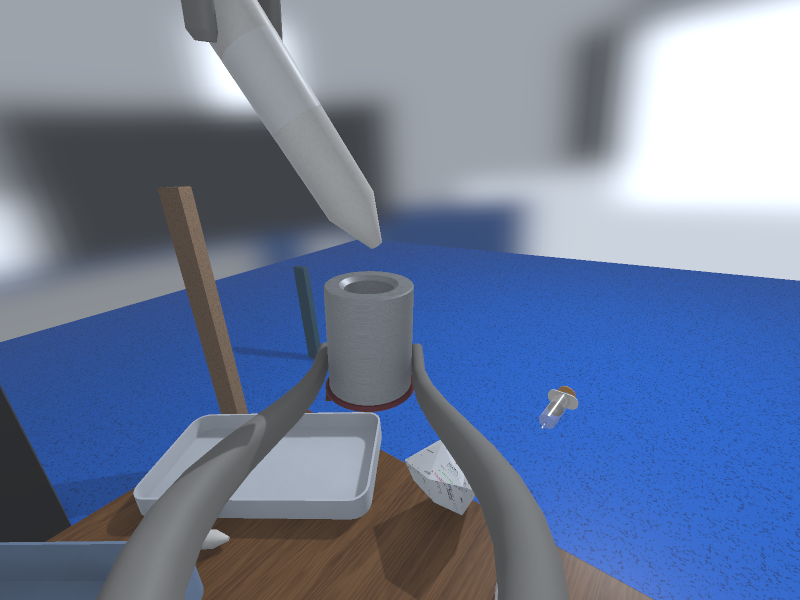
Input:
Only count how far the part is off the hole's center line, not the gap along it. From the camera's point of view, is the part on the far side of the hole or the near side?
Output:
The near side

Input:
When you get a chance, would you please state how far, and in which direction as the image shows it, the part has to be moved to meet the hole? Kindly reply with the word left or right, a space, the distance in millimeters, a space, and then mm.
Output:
left 2.5 mm

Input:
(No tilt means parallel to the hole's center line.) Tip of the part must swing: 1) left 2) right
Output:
1

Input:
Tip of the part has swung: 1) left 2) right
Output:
2
